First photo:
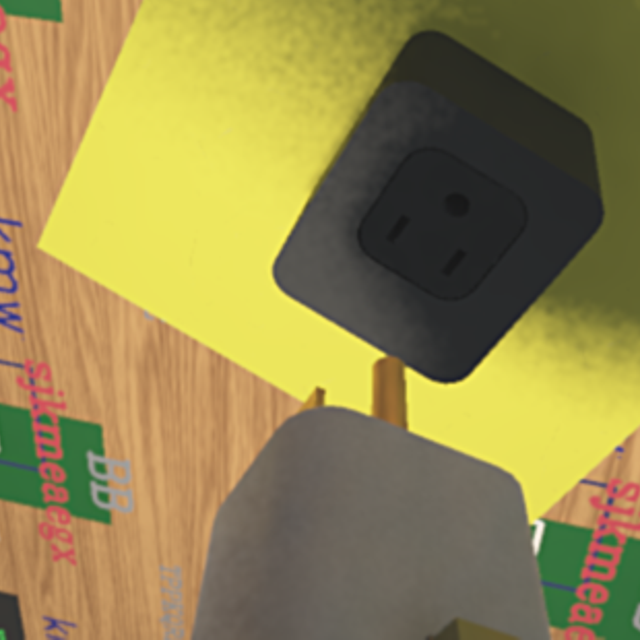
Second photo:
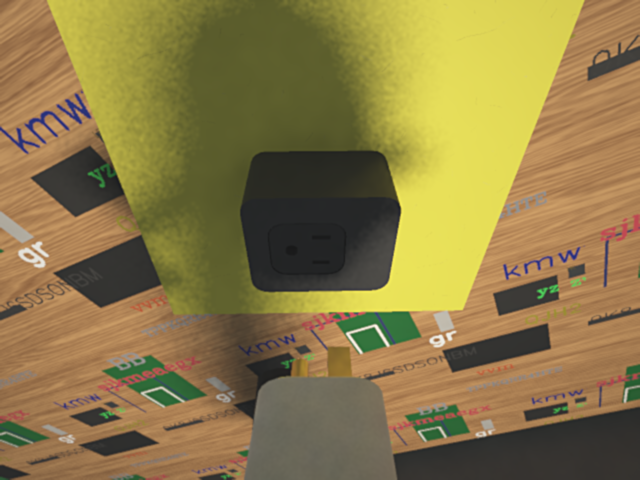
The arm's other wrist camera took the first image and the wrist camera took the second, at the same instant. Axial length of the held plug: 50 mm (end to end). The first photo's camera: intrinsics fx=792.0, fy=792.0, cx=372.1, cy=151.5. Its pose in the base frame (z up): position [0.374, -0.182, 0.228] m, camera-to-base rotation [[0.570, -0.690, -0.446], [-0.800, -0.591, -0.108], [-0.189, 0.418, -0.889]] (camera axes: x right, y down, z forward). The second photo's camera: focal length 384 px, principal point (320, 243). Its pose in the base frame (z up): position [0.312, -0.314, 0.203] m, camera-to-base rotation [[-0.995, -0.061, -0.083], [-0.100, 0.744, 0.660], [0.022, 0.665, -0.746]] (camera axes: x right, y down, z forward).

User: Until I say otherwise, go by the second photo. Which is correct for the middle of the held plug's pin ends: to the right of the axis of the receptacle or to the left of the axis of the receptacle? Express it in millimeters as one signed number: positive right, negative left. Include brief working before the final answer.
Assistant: Tip at (320, 363), receptacle at (307, 250)
Gap along the axis ≈ 44.9 mm
Pushed straight in, it lands at (317, 257)
Its miss has a component of 10.3 px right
Scale that way ≈ 2.65 px/mm
Offset = 10.3 / 2.65 = 3.9 mm
So: 3.9
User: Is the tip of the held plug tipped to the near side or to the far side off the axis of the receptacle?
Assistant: far side
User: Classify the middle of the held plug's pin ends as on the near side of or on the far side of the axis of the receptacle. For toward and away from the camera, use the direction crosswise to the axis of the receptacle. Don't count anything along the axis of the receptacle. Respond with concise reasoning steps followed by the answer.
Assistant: The second photo: tip at (320, 363), receptacle at (307, 250)
The first photo: tip at (367, 392), receptacle at (439, 227)
Let g be the gap along the axis, d the offset away from the second photo's camera, and s the offset to the right in the second photo
s ≈ 3.9 mm
In the second photo it looks 33.1 mm out along the axis: 0.68 g + 0.73 d - 0.01 s = 33.1
In the first photo it looks -4.8 mm across the axis (right is positive): -0.93 d - 0.36 s = -4.8
Solving: g = 44.8 mm, d = 3.7 mm
So: far side
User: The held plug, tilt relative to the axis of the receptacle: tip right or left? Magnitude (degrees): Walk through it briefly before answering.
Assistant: Tip at (320, 363)
30 mm back along its center line: (320, 465)
If it were straight, that would be at (323, 477)
The difference has a component of 2.9 px left
At about 4.33 px/mm, that's 2.9 / 4.33 = 0.7 mm
Its rear end leans asin(0.7 / 30) = 1° that way, so its tip points right
So: right, 1°
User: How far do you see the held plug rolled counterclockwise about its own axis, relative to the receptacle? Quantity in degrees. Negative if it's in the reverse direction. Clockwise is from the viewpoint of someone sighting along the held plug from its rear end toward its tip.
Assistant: 0
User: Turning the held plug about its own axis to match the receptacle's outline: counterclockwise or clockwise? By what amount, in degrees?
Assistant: 0°
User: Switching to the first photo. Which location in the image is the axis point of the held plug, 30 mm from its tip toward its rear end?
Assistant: (366, 603)
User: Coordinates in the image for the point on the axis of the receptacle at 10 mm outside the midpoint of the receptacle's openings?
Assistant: (433, 255)
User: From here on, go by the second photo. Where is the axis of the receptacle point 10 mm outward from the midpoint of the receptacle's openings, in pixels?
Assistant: (307, 269)
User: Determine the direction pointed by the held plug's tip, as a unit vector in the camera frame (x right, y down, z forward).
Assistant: [0.00, -0.50, 0.87]
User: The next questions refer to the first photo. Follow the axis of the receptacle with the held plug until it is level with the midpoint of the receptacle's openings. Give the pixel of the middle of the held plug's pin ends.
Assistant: (413, 231)
